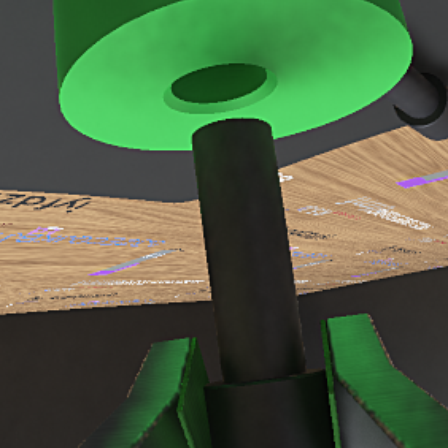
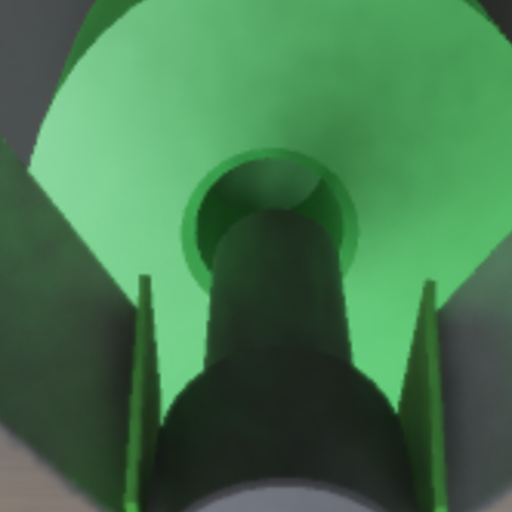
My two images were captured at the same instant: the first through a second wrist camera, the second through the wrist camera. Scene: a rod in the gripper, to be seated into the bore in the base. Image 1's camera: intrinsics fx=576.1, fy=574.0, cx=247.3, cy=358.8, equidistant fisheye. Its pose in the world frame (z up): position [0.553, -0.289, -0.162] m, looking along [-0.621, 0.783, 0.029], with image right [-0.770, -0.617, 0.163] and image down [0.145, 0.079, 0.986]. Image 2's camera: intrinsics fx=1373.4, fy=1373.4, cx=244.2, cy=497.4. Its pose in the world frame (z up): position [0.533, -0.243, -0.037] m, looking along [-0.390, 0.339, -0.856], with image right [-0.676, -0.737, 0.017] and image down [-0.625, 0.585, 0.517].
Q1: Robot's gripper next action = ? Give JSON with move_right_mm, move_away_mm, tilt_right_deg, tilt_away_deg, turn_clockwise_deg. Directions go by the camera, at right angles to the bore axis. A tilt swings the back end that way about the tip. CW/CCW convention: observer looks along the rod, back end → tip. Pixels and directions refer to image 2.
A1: {"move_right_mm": -0.4, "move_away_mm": -1.1, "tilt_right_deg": 2, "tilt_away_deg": 1, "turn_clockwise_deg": 0}
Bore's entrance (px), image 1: (220, 90)
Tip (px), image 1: (231, 133)
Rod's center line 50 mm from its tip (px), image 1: (264, 371)
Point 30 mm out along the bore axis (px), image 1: (243, 224)
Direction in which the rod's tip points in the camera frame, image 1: [-0.13, -0.99, -0.02]
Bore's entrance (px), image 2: (269, 236)
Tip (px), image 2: (276, 270)
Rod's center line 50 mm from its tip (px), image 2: (280, 453)
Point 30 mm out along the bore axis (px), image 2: (278, 325)
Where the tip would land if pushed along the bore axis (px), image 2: (273, 243)
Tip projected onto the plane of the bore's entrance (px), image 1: (224, 92)
